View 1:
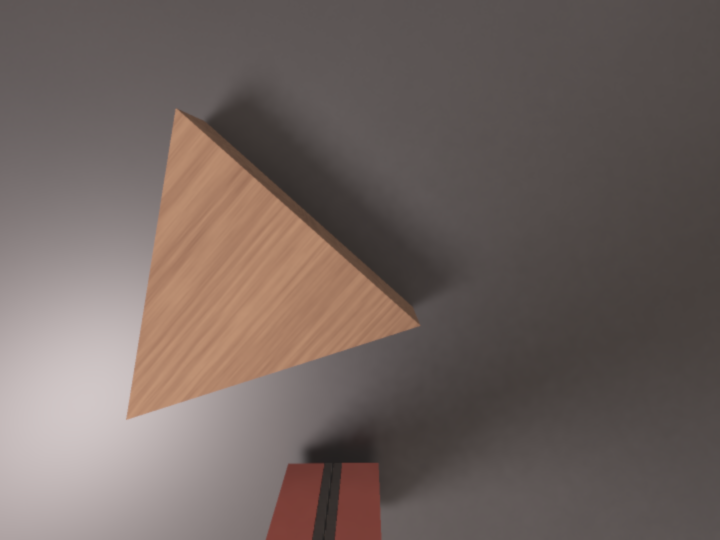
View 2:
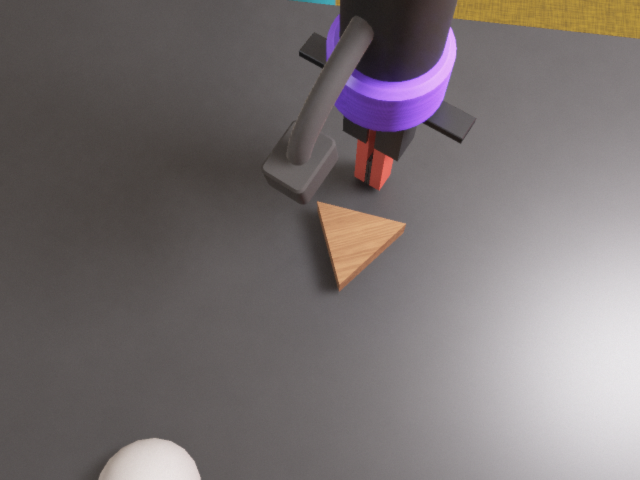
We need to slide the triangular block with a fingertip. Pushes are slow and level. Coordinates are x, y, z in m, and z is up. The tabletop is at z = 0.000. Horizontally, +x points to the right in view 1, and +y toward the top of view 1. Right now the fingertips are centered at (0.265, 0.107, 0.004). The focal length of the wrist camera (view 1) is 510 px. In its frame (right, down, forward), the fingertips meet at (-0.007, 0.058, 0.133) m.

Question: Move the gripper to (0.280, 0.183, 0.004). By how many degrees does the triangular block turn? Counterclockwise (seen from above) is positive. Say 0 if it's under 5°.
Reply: 48
